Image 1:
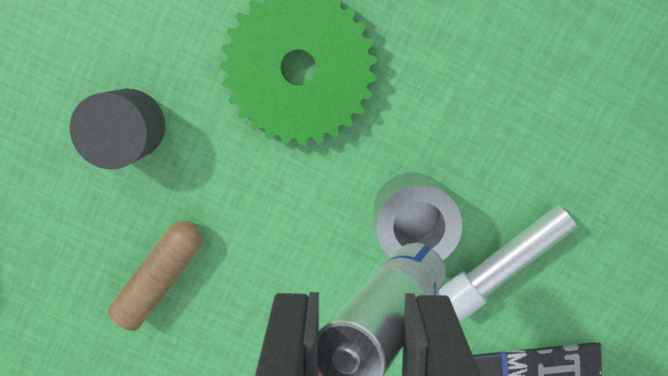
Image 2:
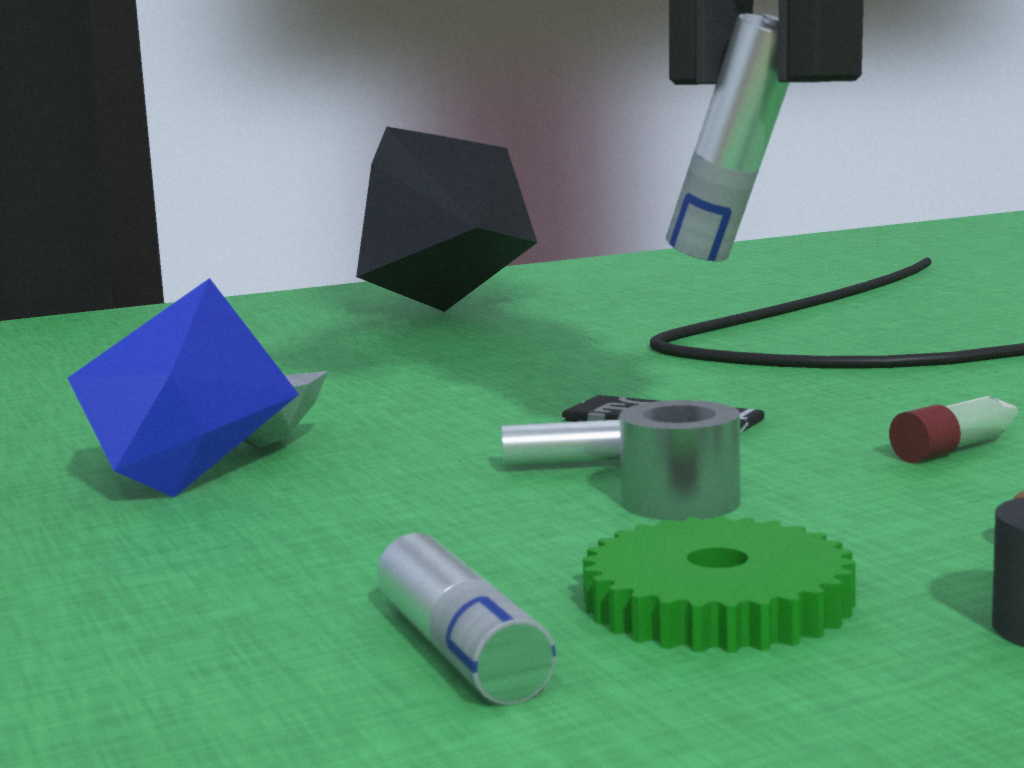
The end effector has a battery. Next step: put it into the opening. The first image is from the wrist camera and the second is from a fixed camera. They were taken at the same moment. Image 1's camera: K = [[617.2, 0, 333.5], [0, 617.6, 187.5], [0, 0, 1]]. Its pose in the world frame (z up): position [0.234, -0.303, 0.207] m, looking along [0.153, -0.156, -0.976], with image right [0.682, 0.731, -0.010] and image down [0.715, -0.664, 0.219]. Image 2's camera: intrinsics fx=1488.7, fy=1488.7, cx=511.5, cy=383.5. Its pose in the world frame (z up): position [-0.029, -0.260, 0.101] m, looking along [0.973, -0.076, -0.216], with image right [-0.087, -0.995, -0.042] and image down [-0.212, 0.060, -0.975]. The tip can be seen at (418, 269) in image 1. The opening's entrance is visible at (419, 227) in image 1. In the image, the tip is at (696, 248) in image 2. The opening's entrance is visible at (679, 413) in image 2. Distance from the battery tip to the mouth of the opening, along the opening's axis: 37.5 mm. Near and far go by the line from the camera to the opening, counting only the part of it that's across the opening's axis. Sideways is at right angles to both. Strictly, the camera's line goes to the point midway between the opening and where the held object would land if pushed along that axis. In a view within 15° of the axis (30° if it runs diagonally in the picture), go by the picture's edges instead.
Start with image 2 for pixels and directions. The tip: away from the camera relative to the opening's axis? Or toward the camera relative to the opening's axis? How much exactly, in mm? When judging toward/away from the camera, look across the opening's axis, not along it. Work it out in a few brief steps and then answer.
Image 2: tip at (696, 248), opening at (679, 413)
Image 1: tip at (418, 269), opening at (419, 227)
Let g be the gap along the axis, d the offset away from image 2's camera, and s the offset to the right in image 2
s ≈ 4.4 mm
In image 2 it looks 35.8 mm out along the axis: 0.97 g + 0.24 d = 35.8
In image 1 it looks 9.7 mm out along the axis: 0.3 g + 0.95 d + 0.12 s = 9.7
Solving: g = 37.4 mm, d = -2.2 mm
Answer: 2.2 mm toward

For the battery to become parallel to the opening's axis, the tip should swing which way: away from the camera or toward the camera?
toward

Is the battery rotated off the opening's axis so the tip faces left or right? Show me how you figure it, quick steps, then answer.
Tip at (696, 248)
50 mm back along its center line: (772, 24)
If it were straight, that would be at (692, 10)
The difference has a component of 78.1 px right
At about 4.91 px/mm, that's 78.1 / 4.91 = 15.9 mm
Its back end leans asin(15.9 / 50) = 19° that way, so its tip points left
Answer: left

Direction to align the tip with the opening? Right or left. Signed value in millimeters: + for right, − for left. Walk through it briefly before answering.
Tip at (696, 248), opening at (679, 413)
Gap along the axis ≈ 37.5 mm
Pushed straight in, it lands at (699, 416)
Its miss has a component of 19.8 px right
Scale that way ≈ 4.51 px/mm
Offset = 19.8 / 4.51 = 4.4 mm
Answer: -4.4
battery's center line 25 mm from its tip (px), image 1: (388, 306)
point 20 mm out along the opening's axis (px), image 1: (428, 246)
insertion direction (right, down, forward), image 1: [0.01, -0.22, 0.98]
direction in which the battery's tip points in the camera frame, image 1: [0.38, -0.21, 0.90]
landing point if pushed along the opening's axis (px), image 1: (403, 228)

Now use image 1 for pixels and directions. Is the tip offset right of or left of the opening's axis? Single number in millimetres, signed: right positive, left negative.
-4.7

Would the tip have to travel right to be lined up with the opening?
yes
